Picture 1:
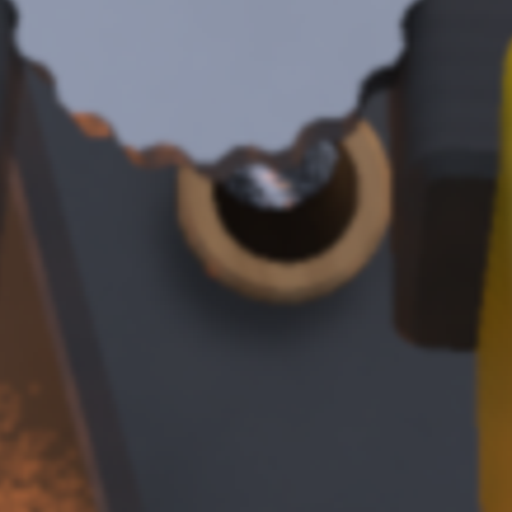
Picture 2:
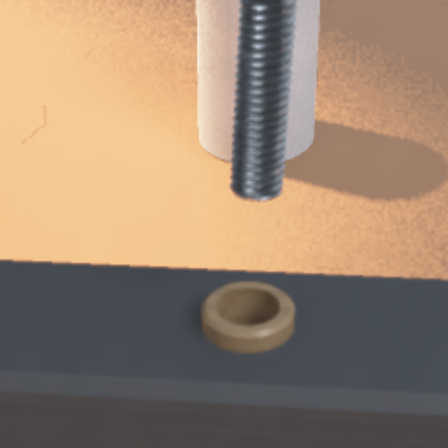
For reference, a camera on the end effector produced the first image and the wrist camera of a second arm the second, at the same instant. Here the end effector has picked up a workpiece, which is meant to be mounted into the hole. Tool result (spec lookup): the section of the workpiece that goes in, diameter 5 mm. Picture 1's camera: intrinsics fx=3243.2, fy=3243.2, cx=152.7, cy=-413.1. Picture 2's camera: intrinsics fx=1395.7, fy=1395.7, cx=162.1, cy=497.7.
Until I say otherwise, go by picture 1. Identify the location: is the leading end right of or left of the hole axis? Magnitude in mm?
1.2 mm left
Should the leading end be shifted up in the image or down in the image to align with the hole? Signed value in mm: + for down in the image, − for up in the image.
0.2
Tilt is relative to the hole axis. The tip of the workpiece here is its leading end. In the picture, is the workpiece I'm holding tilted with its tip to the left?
No
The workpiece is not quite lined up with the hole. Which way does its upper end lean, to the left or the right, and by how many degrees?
To the left, 6°
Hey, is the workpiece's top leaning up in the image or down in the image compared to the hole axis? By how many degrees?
1° up
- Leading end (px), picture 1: [274, 143]
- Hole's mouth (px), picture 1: [285, 188]
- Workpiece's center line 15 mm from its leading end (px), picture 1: [254, 79]
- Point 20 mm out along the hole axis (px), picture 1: [320, 120]
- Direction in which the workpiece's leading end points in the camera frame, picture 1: [0.08, 0.31, 0.95]
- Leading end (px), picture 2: [256, 190]
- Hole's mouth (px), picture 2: [248, 306]
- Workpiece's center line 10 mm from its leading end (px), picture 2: [262, 85]
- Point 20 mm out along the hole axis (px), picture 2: [250, 119]
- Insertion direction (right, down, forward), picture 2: [0.03, 0.72, 0.69]
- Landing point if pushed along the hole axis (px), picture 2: [254, 299]
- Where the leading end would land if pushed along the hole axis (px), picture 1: [256, 183]
